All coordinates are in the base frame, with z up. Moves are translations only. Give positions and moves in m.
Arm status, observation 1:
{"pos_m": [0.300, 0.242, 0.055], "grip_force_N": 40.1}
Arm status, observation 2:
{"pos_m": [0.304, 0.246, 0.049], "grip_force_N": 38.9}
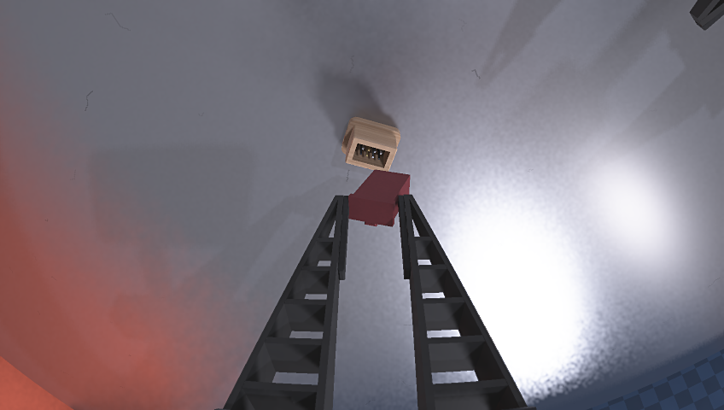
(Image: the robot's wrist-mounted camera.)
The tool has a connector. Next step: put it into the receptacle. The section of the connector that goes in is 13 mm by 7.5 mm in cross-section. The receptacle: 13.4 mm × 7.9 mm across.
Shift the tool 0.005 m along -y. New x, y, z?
[0.304, 0.241, 0.049]

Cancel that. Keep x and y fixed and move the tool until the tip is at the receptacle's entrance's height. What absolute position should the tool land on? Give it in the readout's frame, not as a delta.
[0.304, 0.246, 0.030]
